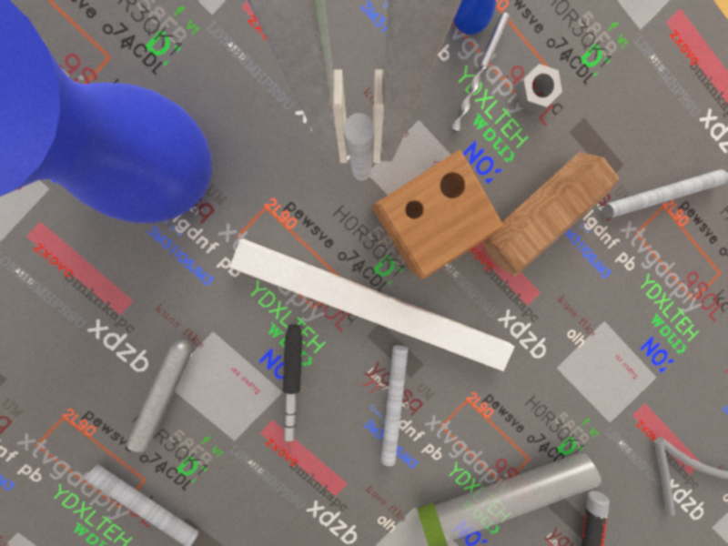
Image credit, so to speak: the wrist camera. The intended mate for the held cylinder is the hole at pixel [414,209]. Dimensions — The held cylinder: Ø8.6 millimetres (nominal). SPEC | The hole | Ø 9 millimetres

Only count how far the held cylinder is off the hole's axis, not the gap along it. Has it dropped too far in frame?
No
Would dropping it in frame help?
Yes
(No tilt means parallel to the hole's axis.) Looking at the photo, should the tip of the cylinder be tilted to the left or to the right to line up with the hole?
To the left.
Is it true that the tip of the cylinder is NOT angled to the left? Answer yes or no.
yes
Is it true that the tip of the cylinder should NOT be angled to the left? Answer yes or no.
no
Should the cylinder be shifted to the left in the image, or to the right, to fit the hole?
It should be shifted to the right.
